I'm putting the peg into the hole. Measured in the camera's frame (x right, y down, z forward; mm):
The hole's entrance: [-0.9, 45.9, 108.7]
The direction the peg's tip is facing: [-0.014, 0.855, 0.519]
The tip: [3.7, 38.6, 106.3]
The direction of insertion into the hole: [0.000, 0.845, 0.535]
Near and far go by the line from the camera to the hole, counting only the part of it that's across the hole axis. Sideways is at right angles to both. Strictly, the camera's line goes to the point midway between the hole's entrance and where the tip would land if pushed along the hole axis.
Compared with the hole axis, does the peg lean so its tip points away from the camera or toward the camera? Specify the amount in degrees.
Toward, 1 degree
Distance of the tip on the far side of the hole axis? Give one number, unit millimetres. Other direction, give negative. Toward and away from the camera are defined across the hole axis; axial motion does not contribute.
+2.0
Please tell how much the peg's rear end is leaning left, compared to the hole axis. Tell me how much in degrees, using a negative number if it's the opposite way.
-1
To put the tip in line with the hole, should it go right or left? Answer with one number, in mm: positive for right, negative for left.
-4.6
